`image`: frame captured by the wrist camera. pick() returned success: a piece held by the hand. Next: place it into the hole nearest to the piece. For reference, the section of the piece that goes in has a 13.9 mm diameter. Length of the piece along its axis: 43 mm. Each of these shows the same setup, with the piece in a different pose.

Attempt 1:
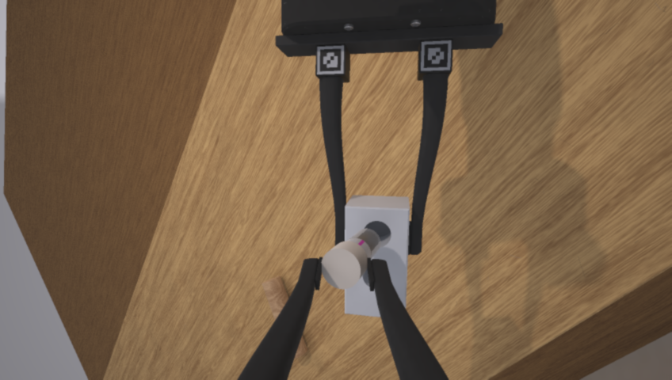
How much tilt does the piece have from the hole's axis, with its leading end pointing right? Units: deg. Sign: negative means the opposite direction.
+10
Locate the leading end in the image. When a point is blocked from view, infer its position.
(367, 241)

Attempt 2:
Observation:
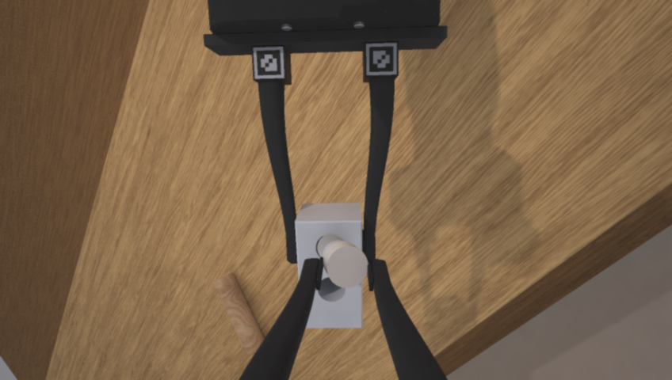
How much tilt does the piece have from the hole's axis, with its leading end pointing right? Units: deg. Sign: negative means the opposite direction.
-10
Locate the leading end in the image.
(330, 246)

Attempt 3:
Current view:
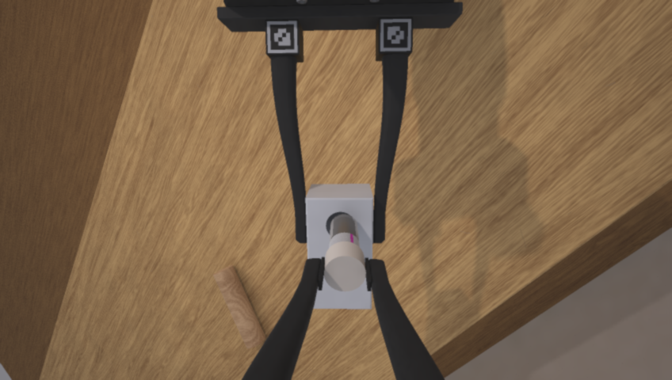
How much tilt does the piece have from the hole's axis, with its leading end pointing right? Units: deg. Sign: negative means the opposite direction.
-1
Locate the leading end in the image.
(344, 225)

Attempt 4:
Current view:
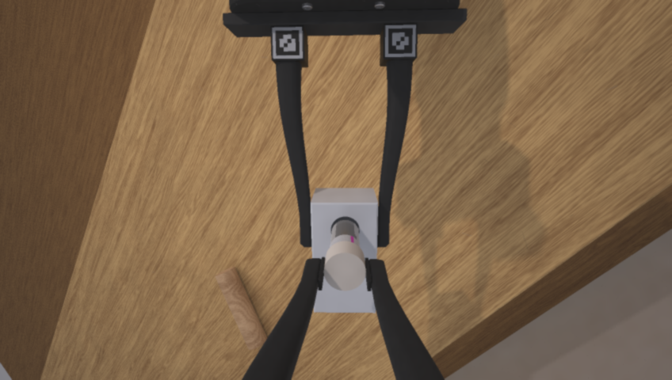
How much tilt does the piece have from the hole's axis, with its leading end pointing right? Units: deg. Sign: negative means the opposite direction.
0
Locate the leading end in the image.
(345, 231)
